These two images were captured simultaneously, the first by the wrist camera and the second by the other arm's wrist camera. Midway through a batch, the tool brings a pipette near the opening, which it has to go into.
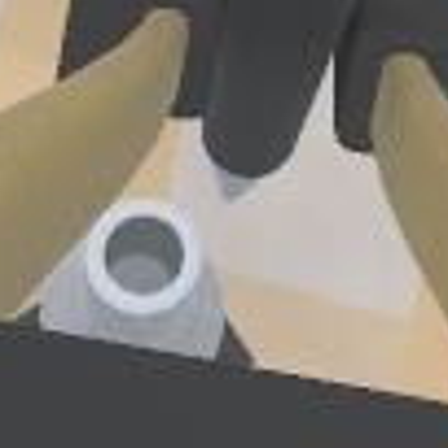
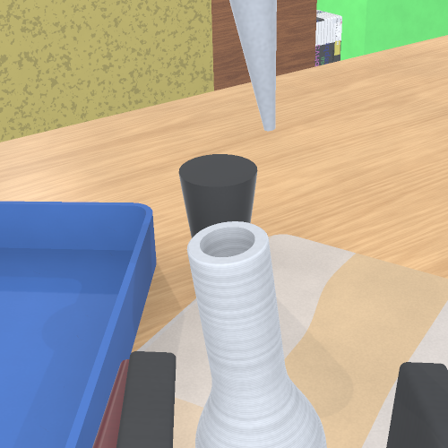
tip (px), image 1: (230, 194)
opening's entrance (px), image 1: (143, 254)
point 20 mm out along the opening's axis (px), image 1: (149, 224)
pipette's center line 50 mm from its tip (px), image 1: (266, 75)
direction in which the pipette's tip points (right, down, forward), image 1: [-0.10, 0.37, 0.92]
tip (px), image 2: (269, 128)
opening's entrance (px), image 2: (227, 241)
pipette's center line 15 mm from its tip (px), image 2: (258, 37)
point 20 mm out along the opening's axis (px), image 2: (210, 137)
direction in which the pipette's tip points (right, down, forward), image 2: [0.17, 0.88, 0.44]
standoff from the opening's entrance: 20.1 mm
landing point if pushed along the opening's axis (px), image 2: (282, 235)
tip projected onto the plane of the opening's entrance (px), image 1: (218, 227)

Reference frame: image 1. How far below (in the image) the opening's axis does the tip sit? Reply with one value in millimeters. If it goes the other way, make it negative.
-3.5

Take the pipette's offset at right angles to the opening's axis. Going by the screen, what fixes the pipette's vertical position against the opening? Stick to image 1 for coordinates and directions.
Bring it lower

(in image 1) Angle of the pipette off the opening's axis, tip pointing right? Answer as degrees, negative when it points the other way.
+1

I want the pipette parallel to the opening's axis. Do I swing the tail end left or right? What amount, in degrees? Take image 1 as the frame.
right, 1°

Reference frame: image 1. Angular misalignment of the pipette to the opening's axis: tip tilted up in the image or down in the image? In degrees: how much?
down, 1°

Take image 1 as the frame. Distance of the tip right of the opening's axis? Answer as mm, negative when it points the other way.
+9.0
